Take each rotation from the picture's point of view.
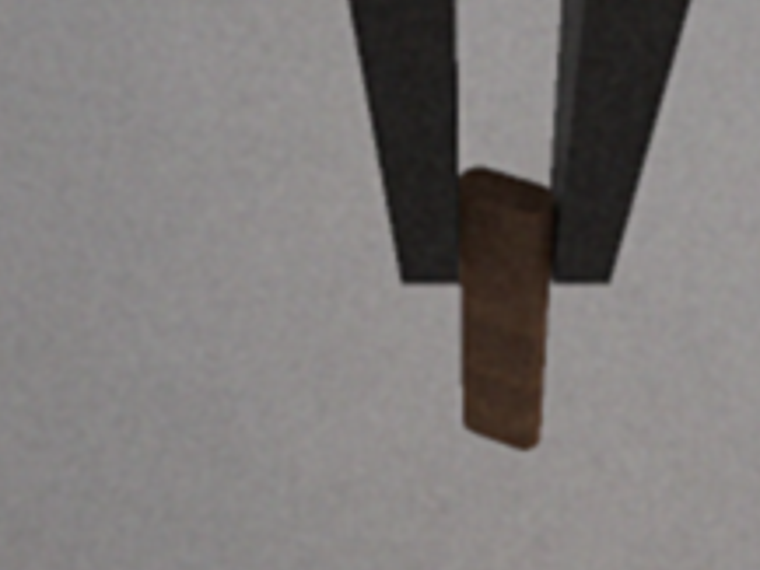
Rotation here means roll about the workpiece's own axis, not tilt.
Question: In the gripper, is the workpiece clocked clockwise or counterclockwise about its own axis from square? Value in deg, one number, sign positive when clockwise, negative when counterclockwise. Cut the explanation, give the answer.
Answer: 25
